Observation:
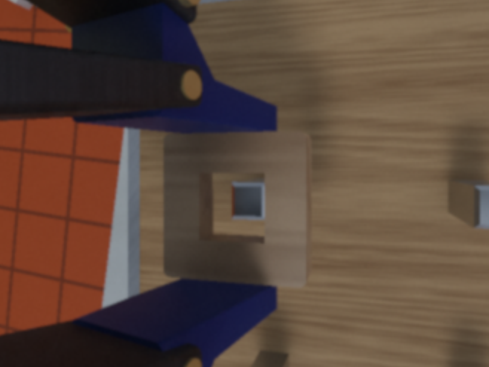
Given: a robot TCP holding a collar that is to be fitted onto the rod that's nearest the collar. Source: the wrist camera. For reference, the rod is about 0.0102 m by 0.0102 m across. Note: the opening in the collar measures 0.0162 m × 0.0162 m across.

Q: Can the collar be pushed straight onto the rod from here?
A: Yes. It's lined up and straight, so slide it straight on.

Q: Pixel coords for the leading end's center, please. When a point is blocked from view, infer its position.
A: (242, 203)

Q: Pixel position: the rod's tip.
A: (248, 201)

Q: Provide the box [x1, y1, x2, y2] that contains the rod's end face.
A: [233, 186, 262, 216]

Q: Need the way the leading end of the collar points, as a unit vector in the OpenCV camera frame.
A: [0.27, -0.01, 0.96]

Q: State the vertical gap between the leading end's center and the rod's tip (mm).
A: 6 mm

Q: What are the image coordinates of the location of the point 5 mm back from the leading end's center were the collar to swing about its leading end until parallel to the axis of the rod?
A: (236, 205)

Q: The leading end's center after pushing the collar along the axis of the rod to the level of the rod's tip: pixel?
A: (249, 201)

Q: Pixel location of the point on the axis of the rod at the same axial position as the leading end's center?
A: (241, 203)
